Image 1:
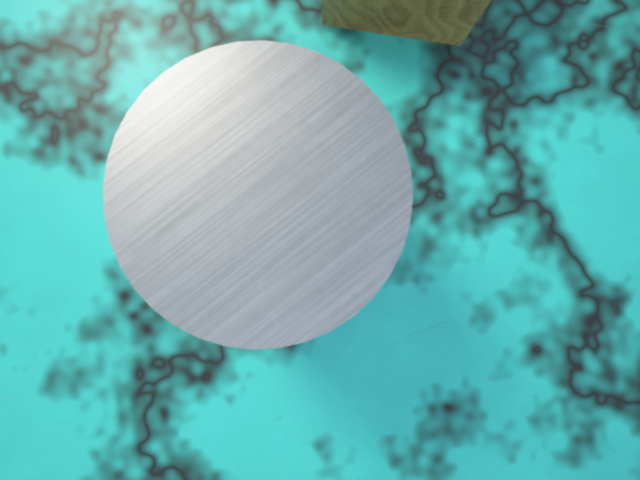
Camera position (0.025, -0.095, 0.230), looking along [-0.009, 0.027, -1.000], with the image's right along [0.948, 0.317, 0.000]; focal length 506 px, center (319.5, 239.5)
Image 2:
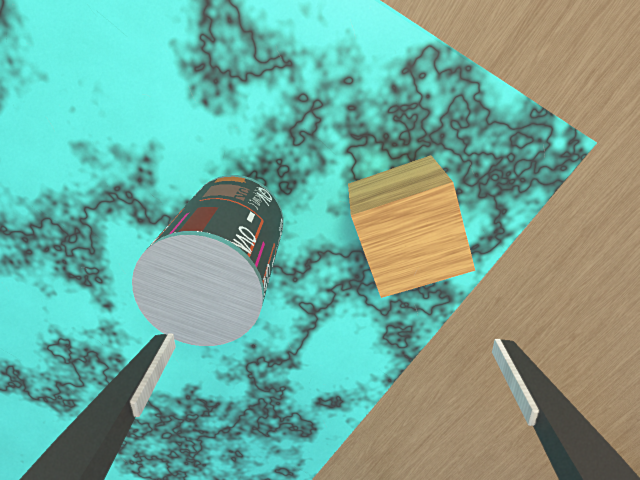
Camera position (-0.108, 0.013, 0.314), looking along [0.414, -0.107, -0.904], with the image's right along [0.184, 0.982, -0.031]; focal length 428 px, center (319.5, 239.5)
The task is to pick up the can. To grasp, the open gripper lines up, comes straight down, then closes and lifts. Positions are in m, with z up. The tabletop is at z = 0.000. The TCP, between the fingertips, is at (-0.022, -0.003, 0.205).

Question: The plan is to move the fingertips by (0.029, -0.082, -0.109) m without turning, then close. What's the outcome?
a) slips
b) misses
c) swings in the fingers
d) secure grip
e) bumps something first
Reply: d
